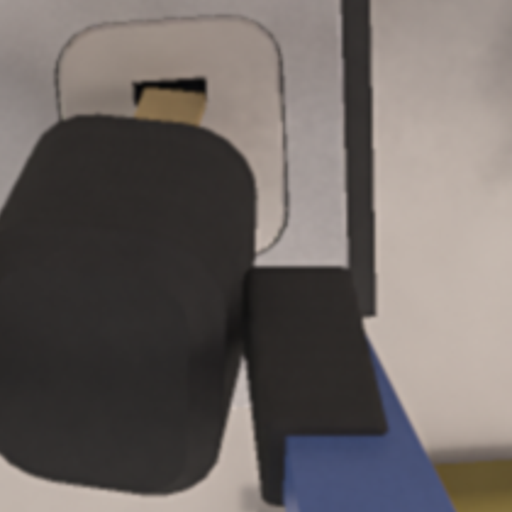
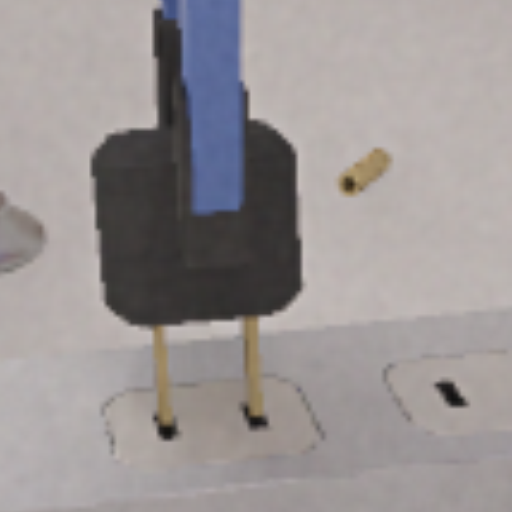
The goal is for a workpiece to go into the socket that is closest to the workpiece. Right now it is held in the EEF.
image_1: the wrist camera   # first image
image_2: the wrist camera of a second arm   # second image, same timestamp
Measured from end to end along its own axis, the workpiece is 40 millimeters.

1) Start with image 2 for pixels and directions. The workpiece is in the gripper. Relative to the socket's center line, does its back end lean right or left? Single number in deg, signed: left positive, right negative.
2.7
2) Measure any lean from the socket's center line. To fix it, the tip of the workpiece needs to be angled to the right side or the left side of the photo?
It needs to be angled to the left side.
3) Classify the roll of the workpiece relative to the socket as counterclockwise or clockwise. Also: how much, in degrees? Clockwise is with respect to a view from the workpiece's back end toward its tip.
4.5 deg clockwise
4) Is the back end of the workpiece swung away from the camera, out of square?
Yes
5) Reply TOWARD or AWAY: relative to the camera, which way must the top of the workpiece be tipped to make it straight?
TOWARD
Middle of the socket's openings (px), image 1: [173, 146]
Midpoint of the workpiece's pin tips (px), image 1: [175, 150]
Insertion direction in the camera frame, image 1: [0.00, -0.39, 0.92]
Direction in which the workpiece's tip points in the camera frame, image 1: [0.21, -0.41, 0.89]
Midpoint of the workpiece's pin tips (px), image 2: [210, 415]
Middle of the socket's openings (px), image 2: [210, 420]
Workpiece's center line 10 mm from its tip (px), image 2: [205, 347]
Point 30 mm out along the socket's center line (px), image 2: [205, 223]
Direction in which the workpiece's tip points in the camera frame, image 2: [0.08, 0.96, 0.26]
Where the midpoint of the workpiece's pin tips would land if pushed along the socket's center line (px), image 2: [210, 421]
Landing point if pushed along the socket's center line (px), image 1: [175, 146]
